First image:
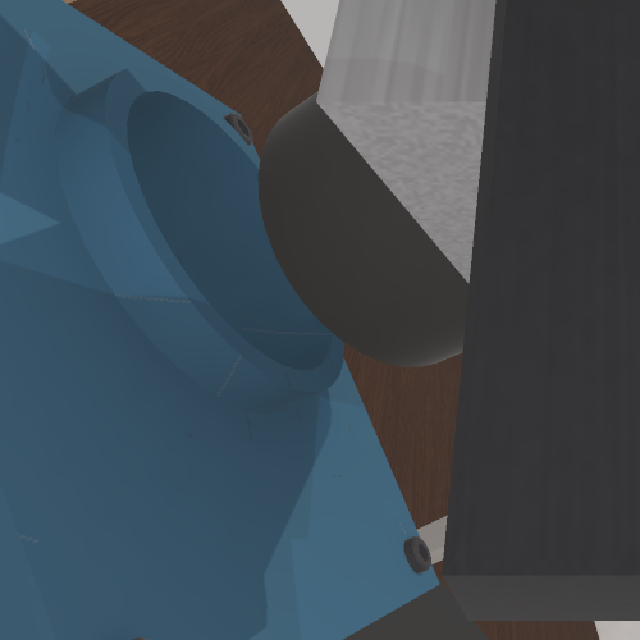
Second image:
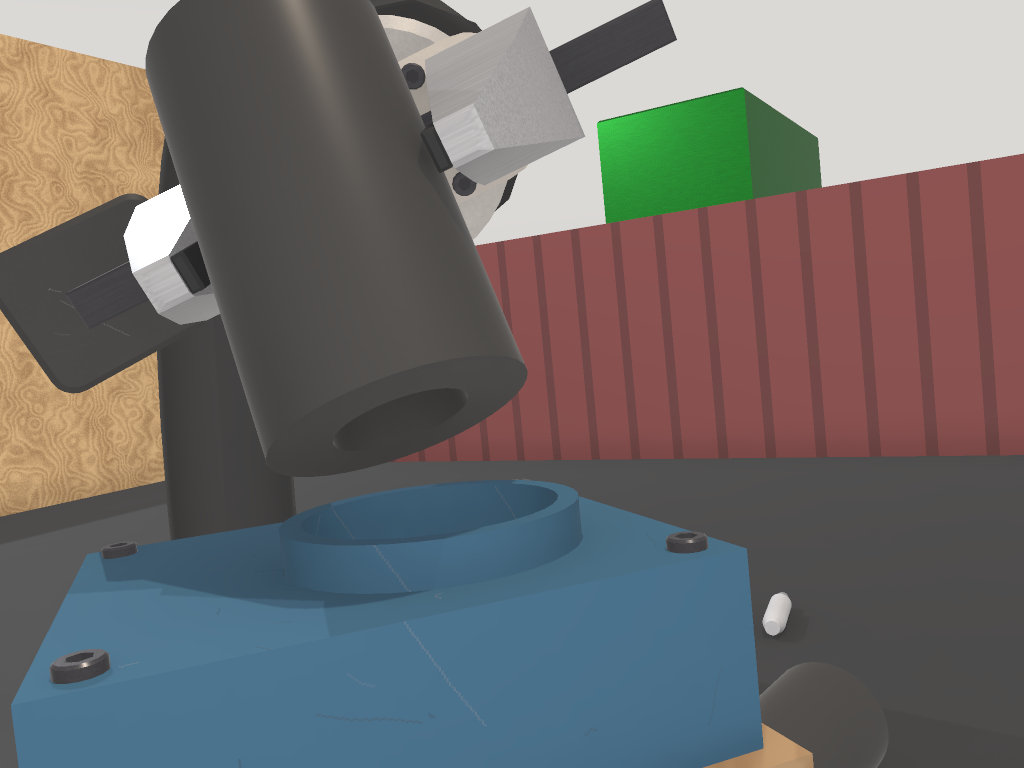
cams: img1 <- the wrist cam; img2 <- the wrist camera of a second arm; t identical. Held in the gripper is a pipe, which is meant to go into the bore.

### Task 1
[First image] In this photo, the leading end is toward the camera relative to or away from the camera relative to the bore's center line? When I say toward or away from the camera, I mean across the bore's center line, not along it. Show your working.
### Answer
The first image: leading end at (382, 233), bore at (243, 233)
The second image: leading end at (401, 420), bore at (431, 507)
Let g be the gap along the axis, d the offset away from the first image's camera, and s the offset downward in the first image
s ≈ 7.9 mm
In the first image it looks 15.1 mm out along the axis: 0.93 g + 0.37 d - 0.01 s = 15.1
In the second image it looks -2.8 mm across the axis (right is positive): 0.61 d - 0.79 s = -2.8
Solving: g = 14.1 mm, d = 5.6 mm
So: away

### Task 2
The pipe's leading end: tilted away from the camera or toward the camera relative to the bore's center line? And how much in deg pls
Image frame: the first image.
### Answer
26° away

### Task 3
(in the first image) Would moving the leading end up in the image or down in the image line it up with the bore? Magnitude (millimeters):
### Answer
7.9 mm up

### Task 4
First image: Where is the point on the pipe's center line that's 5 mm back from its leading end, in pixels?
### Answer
(408, 219)

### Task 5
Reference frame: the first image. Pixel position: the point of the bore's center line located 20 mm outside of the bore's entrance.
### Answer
(382, 161)

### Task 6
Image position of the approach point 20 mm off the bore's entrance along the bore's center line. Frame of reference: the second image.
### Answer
(417, 374)

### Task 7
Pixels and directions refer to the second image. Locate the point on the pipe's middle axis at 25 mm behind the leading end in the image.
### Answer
(345, 266)

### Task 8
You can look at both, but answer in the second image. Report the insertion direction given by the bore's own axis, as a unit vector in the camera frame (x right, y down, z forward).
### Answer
[0.10, 0.99, 0.05]

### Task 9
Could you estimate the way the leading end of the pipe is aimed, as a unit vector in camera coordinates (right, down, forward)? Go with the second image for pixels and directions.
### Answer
[0.37, 0.88, -0.29]

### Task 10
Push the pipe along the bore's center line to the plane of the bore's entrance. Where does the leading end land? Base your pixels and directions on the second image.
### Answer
(412, 522)

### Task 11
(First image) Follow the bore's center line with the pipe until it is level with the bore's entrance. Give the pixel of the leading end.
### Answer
(290, 279)

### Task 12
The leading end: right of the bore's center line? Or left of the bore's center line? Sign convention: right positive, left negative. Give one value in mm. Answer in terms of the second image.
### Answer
-2.9

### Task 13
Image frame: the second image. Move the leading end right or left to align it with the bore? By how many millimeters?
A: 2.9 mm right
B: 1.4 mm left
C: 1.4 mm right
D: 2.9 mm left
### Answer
A
